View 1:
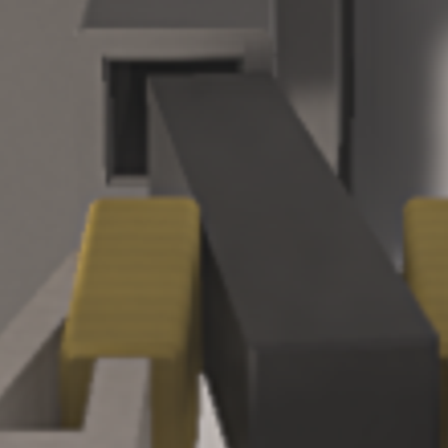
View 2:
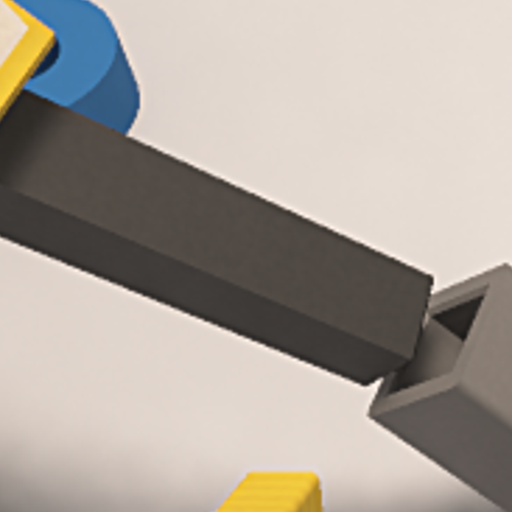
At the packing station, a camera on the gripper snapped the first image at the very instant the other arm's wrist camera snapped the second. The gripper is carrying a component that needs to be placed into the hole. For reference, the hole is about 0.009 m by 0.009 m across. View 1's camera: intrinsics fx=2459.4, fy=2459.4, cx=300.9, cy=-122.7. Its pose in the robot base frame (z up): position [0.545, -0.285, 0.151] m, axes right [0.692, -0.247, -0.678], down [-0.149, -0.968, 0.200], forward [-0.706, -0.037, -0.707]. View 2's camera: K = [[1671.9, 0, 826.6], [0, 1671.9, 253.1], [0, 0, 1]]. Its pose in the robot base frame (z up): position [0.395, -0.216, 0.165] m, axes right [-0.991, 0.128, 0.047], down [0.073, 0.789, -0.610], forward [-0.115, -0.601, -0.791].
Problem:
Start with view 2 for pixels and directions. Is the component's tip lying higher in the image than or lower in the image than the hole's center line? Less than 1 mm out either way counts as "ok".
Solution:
lower
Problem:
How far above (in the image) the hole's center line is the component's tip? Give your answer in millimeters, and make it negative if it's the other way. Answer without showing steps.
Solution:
-1.4
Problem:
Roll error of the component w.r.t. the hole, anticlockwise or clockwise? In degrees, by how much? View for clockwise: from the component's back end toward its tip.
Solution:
0°
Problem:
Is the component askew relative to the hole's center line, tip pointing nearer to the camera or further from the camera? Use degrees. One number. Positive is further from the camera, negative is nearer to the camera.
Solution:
-1
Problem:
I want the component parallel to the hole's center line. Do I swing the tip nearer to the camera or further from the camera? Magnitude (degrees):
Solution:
further, 1°
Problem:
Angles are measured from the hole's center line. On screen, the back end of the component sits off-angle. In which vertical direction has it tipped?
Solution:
Down
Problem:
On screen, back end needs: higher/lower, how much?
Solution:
Higher, 12°
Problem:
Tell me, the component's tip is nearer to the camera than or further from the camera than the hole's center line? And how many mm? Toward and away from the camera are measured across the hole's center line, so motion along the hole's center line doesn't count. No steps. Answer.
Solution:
further, 2.2 mm
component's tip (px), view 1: (209, 133)
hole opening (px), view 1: (174, 121)
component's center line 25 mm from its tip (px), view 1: (249, 221)
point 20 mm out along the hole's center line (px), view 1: (158, 238)
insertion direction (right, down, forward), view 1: [0.00, -0.27, 0.96]
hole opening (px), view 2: (437, 340)
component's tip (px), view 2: (402, 333)
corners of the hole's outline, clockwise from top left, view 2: (425, 313), (484, 289), (450, 368), (390, 391)
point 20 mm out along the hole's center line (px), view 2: (261, 209)
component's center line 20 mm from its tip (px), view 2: (196, 243)
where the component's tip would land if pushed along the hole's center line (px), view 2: (420, 346)
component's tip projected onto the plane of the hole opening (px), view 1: (210, 121)
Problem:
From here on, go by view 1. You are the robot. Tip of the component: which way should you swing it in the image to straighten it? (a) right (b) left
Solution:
a
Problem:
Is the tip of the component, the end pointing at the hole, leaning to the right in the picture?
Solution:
No
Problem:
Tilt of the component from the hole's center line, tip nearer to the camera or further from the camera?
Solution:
further
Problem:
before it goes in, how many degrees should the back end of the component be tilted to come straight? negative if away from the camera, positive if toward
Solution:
-10°
